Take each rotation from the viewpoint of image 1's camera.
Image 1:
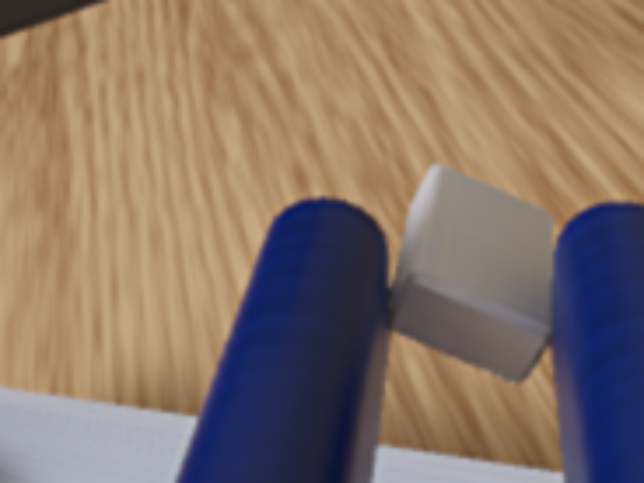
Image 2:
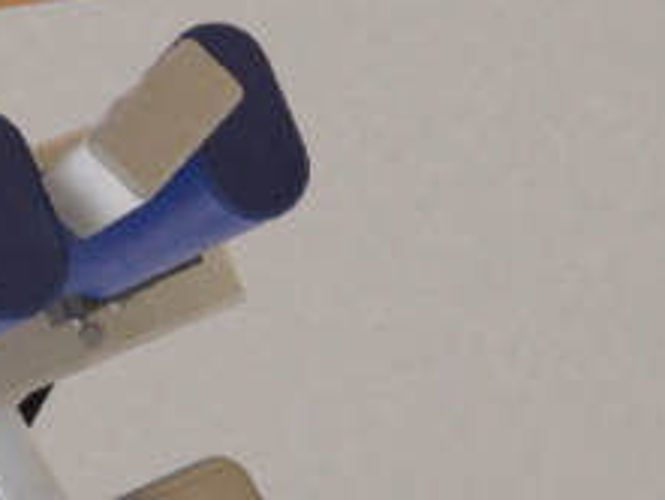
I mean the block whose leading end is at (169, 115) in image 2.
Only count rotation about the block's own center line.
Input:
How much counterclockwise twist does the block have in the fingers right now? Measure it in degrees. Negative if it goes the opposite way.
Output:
-25
